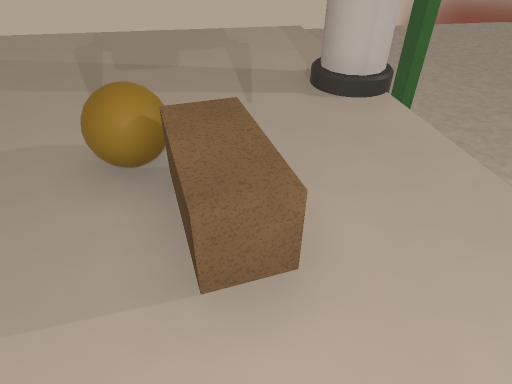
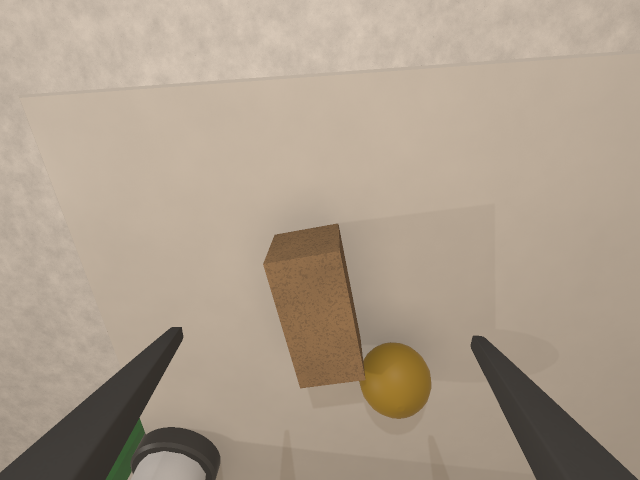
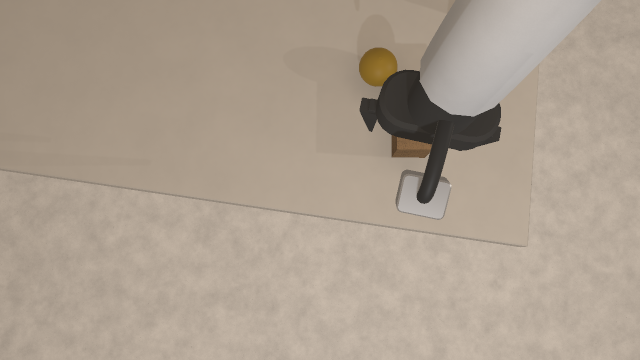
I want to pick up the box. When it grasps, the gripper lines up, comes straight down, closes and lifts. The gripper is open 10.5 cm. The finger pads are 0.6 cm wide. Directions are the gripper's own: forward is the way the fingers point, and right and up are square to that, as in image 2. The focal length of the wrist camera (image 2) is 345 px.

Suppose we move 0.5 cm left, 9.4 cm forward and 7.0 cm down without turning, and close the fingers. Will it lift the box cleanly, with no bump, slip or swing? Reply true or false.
false

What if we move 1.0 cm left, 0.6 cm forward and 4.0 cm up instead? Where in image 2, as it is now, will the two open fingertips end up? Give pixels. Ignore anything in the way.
(142, 222) and (455, 229)

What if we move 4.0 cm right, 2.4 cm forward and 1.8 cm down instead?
(298, 334) and (536, 341)

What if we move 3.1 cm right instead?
(267, 334) and (559, 343)

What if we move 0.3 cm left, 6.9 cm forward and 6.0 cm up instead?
(214, 139) and (433, 143)

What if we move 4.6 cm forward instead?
(220, 271) and (435, 277)

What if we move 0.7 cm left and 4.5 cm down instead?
(181, 419) and (433, 428)

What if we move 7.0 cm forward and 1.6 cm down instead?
(235, 276) and (421, 281)

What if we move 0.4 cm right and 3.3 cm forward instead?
(221, 285) and (453, 291)
